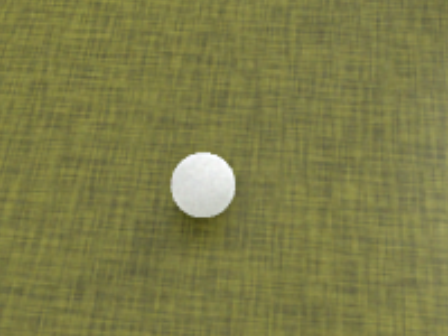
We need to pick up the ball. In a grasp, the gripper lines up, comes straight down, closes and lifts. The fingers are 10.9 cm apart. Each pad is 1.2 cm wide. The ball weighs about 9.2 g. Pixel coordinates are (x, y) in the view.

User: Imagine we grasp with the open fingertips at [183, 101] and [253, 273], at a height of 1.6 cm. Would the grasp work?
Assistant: Yes
